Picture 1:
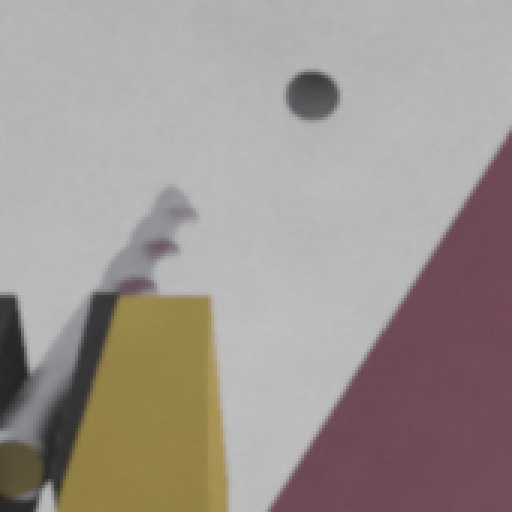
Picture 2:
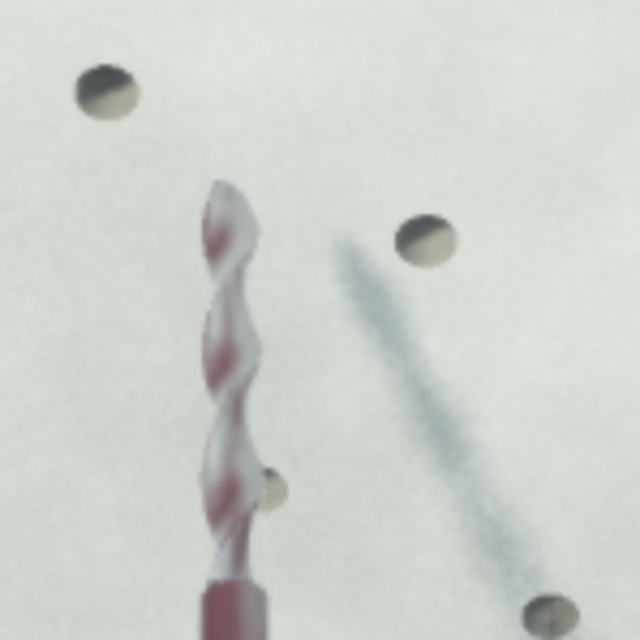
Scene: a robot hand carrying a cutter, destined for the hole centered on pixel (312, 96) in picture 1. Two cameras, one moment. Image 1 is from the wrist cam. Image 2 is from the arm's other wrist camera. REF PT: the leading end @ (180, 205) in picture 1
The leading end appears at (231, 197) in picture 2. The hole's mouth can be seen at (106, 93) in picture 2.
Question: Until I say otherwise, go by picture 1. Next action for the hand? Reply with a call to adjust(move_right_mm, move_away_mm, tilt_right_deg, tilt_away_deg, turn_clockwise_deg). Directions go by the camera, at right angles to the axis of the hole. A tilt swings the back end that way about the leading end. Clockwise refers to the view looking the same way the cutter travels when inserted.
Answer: adjust(10.1, -4.1, 5, 12, 0)
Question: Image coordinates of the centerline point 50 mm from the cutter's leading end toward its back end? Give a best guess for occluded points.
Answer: (50, 409)
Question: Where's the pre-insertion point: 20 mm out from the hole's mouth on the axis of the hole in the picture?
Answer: (304, 193)
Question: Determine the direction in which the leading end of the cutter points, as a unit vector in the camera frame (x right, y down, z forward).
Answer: [0.03, -0.32, 0.95]
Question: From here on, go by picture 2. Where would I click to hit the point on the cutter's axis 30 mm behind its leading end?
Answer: (233, 558)
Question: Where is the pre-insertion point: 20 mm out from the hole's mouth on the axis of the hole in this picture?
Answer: (80, 242)
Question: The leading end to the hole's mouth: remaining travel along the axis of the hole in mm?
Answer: 17.8 mm
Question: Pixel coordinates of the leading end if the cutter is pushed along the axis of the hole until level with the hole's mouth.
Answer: (242, 68)
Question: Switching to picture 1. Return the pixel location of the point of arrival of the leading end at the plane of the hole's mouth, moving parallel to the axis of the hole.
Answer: (198, 119)
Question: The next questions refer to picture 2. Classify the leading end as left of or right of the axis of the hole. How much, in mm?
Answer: Right, 10.3 mm
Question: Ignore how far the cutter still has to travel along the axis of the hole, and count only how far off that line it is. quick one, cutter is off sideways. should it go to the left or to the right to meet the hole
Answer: to the left
